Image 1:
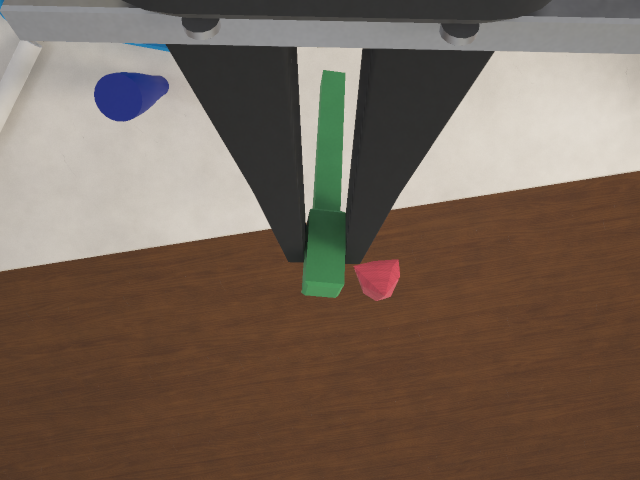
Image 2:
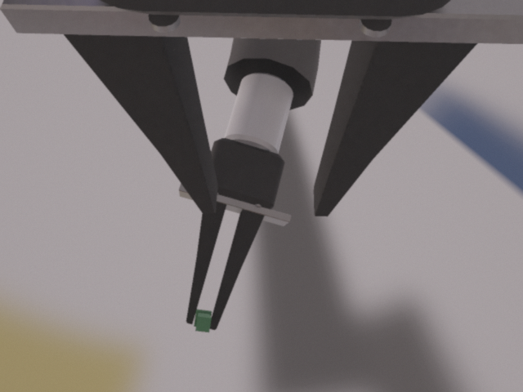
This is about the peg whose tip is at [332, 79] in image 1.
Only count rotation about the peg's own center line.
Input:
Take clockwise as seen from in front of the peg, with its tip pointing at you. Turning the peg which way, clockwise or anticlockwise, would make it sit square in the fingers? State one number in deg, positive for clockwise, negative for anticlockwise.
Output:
7
